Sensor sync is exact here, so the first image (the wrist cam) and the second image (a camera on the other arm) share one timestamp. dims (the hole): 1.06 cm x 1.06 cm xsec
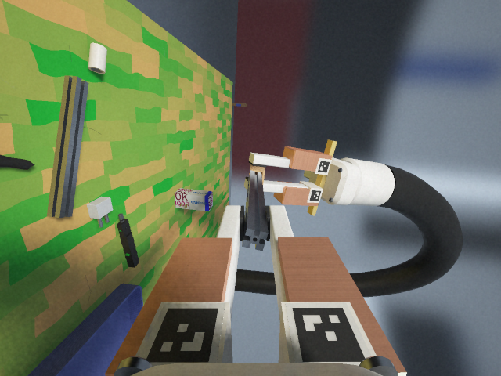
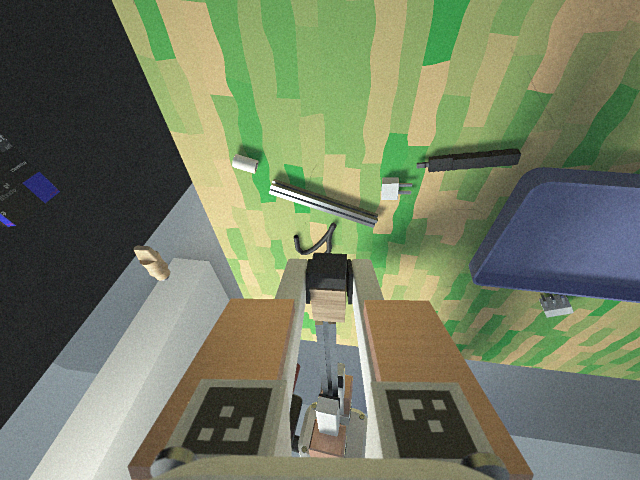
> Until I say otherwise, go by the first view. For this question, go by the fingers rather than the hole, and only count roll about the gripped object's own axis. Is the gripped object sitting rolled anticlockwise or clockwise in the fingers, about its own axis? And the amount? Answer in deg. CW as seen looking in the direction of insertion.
clockwise, 15°

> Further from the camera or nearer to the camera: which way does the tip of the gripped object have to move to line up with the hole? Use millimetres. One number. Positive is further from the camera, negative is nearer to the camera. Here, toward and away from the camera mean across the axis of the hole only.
3.3

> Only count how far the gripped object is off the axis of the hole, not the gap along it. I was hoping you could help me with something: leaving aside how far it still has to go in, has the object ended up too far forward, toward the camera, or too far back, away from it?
forward

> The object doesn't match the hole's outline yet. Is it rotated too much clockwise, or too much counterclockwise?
It's rotated too much clockwise.

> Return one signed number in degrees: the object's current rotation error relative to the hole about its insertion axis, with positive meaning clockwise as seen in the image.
9

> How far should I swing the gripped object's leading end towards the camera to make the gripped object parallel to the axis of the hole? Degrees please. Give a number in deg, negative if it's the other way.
0
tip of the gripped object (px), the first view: (254, 176)
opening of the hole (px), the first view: (256, 177)
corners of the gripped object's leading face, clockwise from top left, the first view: (250, 170), (261, 172), (258, 183), (247, 180)
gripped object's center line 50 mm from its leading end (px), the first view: (254, 197)
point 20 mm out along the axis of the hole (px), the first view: (256, 184)
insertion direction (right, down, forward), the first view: [0.00, -0.33, 0.94]
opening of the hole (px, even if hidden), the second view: (330, 308)
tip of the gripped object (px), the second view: (325, 315)
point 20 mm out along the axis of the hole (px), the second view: (331, 332)
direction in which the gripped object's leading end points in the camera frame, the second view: [-0.04, -0.77, -0.64]
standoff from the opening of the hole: 9.0 mm
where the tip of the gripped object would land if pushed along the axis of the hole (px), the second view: (324, 304)
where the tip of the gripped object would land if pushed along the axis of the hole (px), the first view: (254, 173)

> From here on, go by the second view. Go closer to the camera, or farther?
Closer.
